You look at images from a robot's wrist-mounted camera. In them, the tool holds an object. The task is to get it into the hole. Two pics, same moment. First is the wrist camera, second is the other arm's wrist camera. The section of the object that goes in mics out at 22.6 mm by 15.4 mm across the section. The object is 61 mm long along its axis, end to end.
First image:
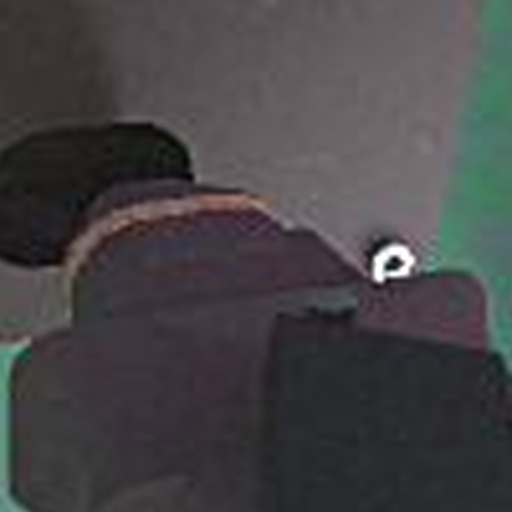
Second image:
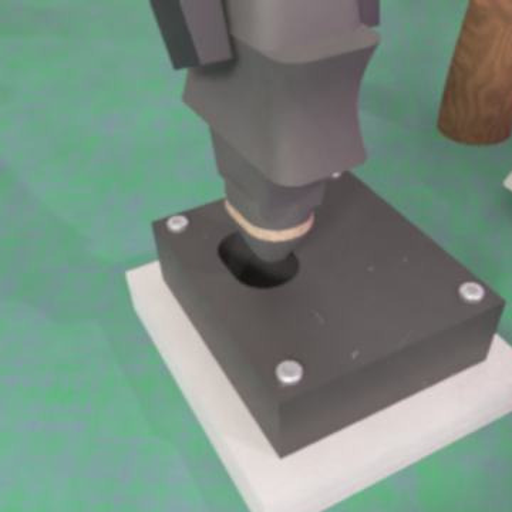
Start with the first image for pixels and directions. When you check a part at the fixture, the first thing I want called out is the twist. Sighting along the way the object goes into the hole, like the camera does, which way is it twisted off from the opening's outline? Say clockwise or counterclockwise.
counterclockwise
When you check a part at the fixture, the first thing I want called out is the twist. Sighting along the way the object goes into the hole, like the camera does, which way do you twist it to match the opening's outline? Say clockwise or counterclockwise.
clockwise
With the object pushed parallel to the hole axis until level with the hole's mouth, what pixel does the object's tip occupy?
[123, 185]
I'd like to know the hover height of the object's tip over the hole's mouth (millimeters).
5.2
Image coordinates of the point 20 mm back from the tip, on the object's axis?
[208, 322]
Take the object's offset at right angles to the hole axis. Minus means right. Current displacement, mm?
-4.1 mm
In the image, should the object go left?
Yes
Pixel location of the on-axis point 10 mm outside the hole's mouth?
[113, 250]
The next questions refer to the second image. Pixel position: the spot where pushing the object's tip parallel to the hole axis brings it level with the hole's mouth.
[269, 265]
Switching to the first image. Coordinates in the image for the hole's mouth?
[83, 196]
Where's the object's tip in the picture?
[139, 211]
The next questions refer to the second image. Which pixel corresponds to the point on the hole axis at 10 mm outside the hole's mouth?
[256, 223]
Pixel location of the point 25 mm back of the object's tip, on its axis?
[267, 151]
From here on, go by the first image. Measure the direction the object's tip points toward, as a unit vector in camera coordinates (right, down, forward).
[-0.40, -0.62, 0.67]
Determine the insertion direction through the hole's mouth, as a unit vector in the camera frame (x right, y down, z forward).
[-0.40, -0.64, 0.66]
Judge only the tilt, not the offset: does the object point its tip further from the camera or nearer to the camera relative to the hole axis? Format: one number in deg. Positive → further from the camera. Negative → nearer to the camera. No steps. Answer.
1
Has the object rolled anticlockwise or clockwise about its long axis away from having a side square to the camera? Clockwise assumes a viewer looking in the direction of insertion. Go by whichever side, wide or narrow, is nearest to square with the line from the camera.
Clockwise
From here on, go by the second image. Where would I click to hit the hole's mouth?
[257, 257]
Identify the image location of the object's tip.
[268, 248]
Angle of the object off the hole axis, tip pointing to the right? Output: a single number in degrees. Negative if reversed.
-1
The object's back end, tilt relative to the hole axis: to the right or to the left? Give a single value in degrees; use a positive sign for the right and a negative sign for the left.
1
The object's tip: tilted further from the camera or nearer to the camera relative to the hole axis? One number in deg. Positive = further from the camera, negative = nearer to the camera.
-1
